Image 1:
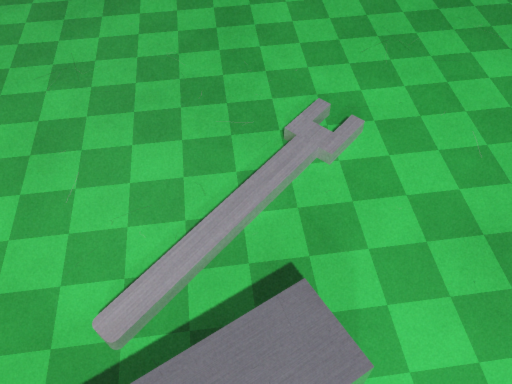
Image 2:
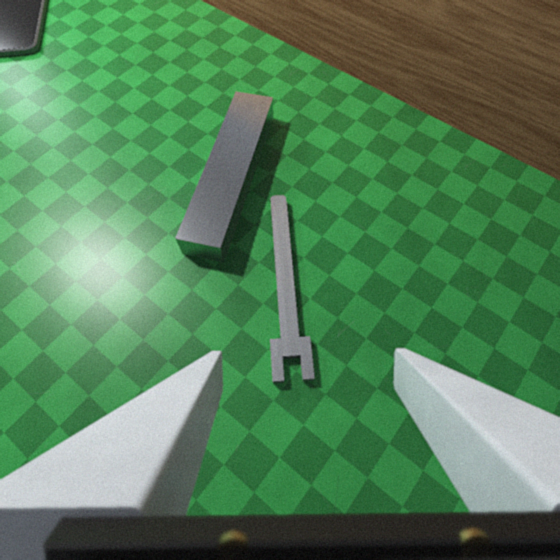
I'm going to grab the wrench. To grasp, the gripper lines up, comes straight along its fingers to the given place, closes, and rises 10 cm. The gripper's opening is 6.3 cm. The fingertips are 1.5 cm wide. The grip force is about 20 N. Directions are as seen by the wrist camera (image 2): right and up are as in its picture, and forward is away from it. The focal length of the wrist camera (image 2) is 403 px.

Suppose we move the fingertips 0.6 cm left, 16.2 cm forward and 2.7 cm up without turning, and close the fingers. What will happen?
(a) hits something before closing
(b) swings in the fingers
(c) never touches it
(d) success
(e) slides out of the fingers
c

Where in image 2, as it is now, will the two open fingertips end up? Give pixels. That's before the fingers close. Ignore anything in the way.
(244, 287) and (326, 286)
